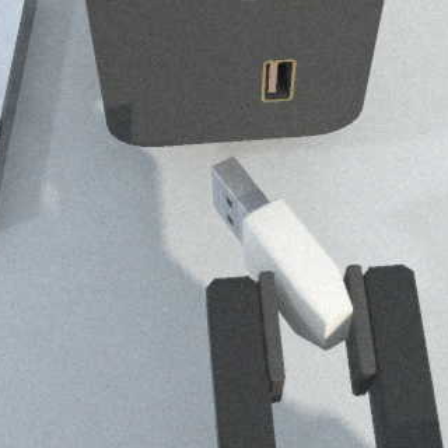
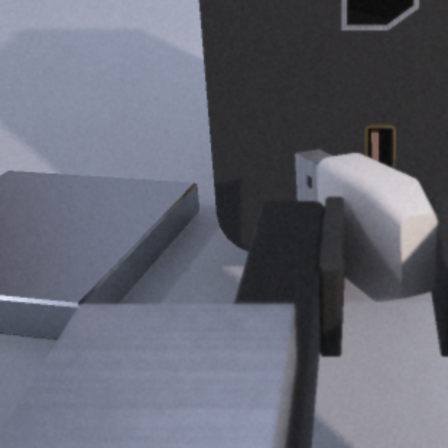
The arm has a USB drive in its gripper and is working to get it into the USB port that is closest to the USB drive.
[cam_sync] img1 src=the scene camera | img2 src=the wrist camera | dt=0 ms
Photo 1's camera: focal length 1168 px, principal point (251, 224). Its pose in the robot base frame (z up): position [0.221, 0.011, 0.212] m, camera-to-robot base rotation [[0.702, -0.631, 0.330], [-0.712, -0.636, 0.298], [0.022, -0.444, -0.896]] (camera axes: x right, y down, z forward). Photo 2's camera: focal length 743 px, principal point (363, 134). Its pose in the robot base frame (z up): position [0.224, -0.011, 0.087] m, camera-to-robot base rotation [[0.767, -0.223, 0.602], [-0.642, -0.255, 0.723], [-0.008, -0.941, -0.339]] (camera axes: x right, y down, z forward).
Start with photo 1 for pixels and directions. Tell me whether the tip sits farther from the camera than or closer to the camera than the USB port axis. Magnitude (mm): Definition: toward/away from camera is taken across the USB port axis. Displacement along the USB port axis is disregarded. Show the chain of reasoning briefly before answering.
Photo 1: tip at (223, 181), USB port at (278, 81)
Photo 2: tip at (309, 187), USB port at (380, 158)
Let g be the gap along the axis, d the offset away from photo 1's camera, and s the offset to the right in photo 1
s ≈ -11.5 mm
In photo 1 it looks 15.5 mm out along the axis: 0.84 g + 0.54 d + 0.02 s = 15.5
In photo 2 it looks 3.9 mm out along the axis: 0.37 g + 0.93 d - 0.02 s = 3.9
Solving: g = 21.8 mm, d = -4.7 mm
=> 4.7 mm closer
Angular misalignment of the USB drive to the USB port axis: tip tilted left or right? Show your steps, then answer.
Tip at (223, 181)
30 mm back along its center line: (324, 312)
If it were straight, that would be at (239, 348)
The difference has a component of 89.0 px right
At about 6.37 px/mm, that's 89.0 / 6.37 = 14.0 mm
Its tail end leans asin(14.0 / 30) = 28° that way, so its tip points left
=> Left
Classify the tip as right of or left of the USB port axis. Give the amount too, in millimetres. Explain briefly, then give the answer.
Tip at (223, 181), USB port at (278, 81)
Gap along the axis ≈ 21.8 mm
Pushed straight in, it lands at (212, 73)
Its miss has a component of 64.2 px left
Scale that way ≈ 5.59 px/mm
Offset = 64.2 / 5.59 = 11.5 mm
=> 11.5 mm left
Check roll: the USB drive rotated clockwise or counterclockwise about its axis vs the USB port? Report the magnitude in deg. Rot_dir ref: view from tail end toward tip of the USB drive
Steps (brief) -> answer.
Across its tip, its midline runs from (211, 187) to (234, 175)
Matched to the USB port, that would run from (211, 187) to (234, 175)
So it's rolled about 0°
=> 0 degrees
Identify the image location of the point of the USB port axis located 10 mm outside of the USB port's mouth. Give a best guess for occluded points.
(284, 128)
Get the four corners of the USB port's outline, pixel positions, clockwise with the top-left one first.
(266, 62), (293, 60), (289, 98), (264, 100)
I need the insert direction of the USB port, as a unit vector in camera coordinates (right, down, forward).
[-0.09, -0.89, 0.44]
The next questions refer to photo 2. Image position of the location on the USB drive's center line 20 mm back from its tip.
(367, 223)
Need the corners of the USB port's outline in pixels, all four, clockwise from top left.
(367, 127), (392, 127), (392, 188), (367, 188)
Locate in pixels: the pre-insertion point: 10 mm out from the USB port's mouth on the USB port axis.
(381, 179)
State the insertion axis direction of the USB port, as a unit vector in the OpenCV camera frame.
[0.00, -0.34, 0.94]
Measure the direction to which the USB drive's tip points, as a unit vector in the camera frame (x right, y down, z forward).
[-0.46, -0.18, 0.87]
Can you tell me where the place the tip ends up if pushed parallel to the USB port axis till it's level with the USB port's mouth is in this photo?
(317, 139)
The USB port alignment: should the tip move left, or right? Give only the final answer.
Right
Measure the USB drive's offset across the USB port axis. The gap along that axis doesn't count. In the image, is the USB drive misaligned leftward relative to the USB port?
Yes
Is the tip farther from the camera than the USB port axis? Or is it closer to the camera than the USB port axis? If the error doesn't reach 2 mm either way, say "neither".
Closer
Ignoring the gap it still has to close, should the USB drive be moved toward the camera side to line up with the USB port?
No
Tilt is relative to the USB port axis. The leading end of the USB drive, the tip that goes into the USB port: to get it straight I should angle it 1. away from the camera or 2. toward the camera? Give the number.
2
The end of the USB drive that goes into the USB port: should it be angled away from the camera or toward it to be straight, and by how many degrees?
Toward the camera, 9°
